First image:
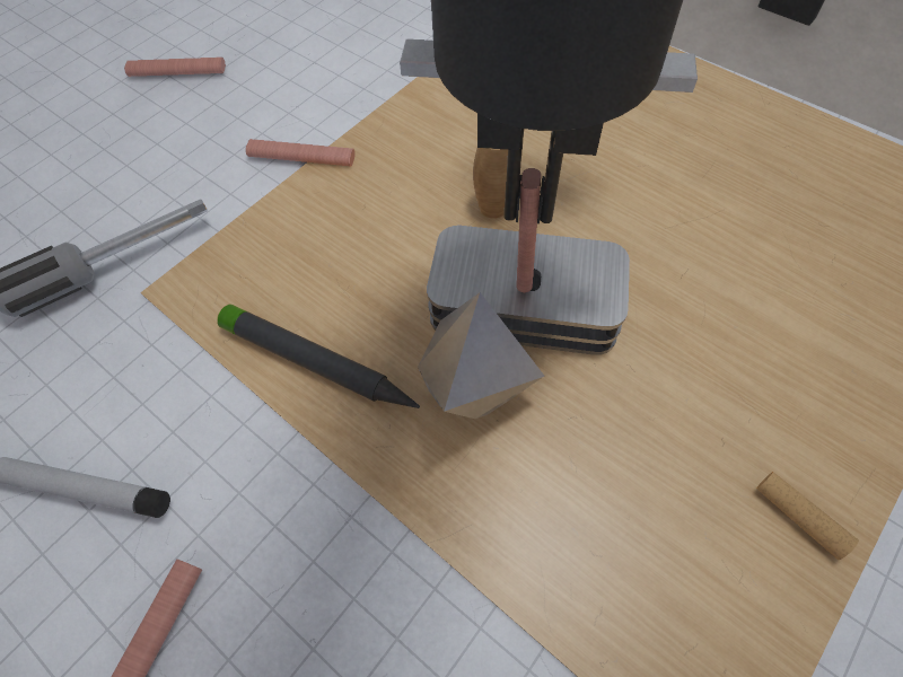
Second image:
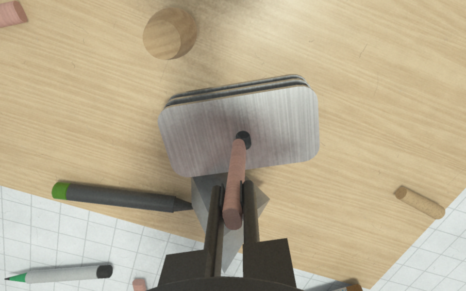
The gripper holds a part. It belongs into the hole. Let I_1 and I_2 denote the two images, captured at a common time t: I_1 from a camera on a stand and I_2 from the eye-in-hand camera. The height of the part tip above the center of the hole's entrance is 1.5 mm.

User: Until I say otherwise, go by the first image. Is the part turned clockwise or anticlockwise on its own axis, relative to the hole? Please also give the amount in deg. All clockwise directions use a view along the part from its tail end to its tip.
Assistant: 2° anticlockwise

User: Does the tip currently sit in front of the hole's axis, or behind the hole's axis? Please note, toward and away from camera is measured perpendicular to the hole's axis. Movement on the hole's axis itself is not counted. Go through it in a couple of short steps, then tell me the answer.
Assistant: The first image: tip at [524, 282], hole at [531, 279]
The second image: tip at [239, 147], hole at [243, 140]
Let g be the gap along the axis, d the offset away from the first image's camera, and s the offset to the right in the first image
s ≈ -3.3 mm
In the first image it looks -2.0 mm out along the axis: 0.58 g + 0.81 d + 0.01 s = -2.0
In the second image it looks 4.2 mm out along the axis: 0.46 g - 0.88 d - 0.11 s = 4.2
Solving: g = 1.6 mm, d = -3.5 mm
Answer: in front

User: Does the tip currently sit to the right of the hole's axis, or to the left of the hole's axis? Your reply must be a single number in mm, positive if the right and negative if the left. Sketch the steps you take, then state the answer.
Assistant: Tip at [524, 282], hole at [531, 279]
Gap along the axis ≈ 1.5 mm
Pushed straight in, it lands at [524, 284]
Its miss has a component of 6.5 px to the left
Scale that way ≈ 1.98 px/mm
Offset = 6.5 / 1.98 = 3.3 mm
Answer: -3.3

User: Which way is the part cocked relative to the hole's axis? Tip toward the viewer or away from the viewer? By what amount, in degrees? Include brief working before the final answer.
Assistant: If it were straight, the part would be seen about 35° from end-on
It's seen about 37° from end-on
Its tail end leans 37 - 35 = 2° away from the viewer, so its tip points toward the viewer
Answer: 2° toward

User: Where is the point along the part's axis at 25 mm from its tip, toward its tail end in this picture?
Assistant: [526, 250]

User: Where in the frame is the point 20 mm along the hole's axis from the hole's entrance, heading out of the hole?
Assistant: [535, 255]

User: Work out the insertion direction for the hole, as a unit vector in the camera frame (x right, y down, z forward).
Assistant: [0.03, 0.50, 0.87]

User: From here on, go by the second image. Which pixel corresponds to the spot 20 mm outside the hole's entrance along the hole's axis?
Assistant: [243, 156]

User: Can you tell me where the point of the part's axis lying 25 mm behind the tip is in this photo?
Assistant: [237, 166]

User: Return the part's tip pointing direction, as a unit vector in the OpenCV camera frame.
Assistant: [0.07, -0.45, 0.89]

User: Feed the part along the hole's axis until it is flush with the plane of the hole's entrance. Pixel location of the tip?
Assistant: [239, 146]
